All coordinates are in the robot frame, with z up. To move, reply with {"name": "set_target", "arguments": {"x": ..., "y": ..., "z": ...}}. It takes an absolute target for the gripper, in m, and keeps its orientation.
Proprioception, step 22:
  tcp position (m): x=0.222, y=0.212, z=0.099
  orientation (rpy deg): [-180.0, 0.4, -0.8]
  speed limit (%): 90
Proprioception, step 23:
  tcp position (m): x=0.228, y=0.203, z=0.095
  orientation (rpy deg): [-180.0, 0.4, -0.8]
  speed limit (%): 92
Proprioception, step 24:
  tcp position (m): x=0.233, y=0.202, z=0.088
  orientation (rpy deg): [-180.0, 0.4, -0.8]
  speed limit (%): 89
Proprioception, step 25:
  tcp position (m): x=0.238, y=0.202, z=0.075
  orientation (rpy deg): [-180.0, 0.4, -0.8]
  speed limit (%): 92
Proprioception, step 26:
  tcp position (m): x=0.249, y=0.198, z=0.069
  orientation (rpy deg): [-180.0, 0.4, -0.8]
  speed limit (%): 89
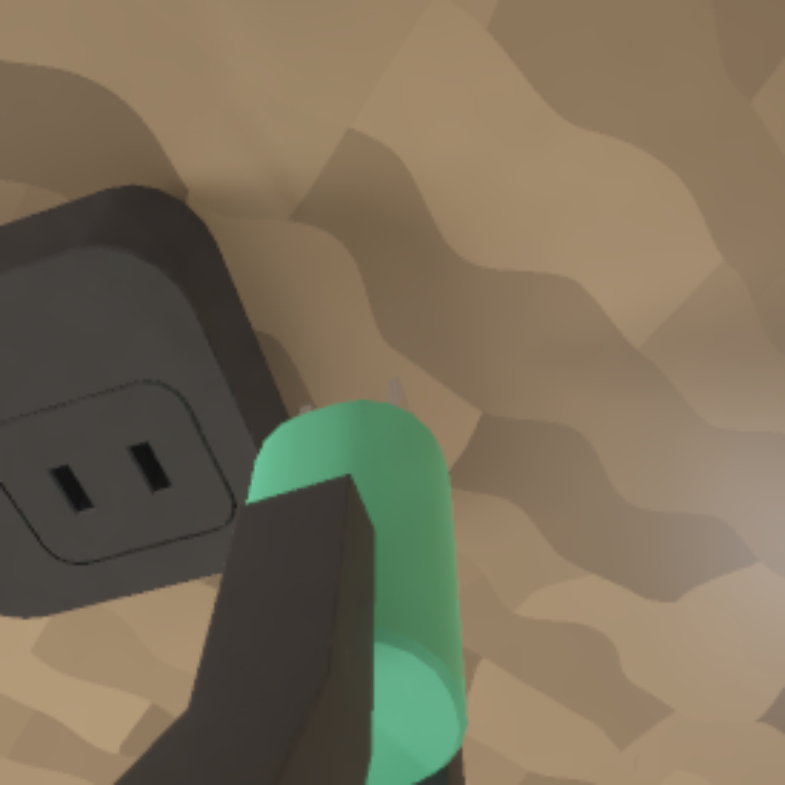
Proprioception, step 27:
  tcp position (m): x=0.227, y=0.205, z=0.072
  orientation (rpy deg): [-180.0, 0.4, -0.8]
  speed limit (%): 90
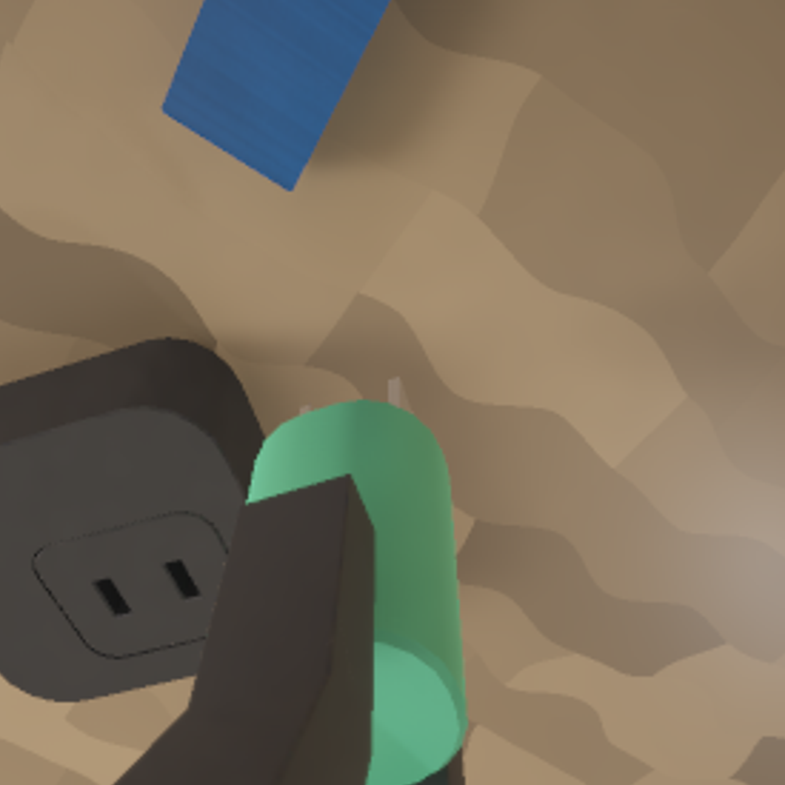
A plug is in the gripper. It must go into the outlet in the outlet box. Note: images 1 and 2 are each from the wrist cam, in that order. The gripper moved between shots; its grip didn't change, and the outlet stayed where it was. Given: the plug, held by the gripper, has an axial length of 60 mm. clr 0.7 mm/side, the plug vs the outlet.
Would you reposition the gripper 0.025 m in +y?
{"name": "set_target", "arguments": {"x": 0.227, "y": 0.230, "z": 0.072}}

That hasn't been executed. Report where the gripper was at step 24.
x=0.233, y=0.202, z=0.088
